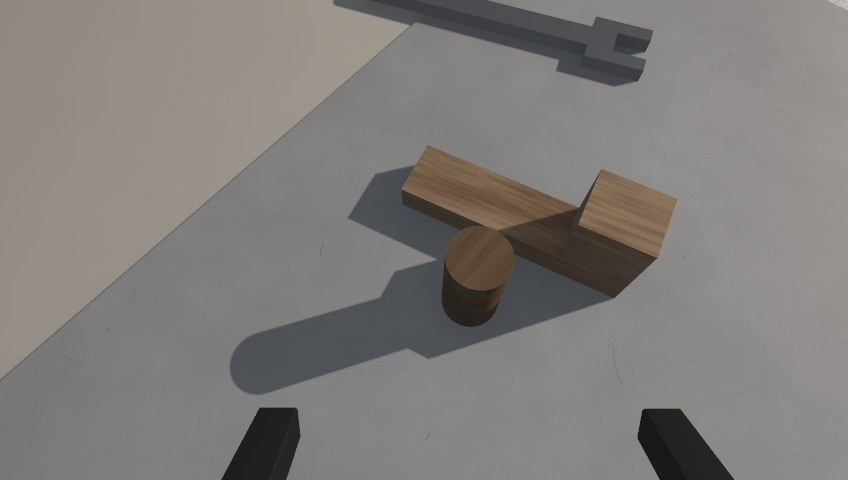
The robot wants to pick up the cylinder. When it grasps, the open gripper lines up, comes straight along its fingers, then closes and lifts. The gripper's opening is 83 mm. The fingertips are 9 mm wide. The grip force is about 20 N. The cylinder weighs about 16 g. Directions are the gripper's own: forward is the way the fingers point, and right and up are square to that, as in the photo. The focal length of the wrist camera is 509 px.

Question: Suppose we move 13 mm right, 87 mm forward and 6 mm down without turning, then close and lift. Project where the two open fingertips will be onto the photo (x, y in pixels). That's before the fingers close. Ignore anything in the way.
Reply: [382, 289] and [586, 289]

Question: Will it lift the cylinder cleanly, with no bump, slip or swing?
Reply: Yes.

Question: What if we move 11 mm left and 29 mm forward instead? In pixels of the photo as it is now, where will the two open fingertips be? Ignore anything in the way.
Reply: [286, 355] and [564, 355]
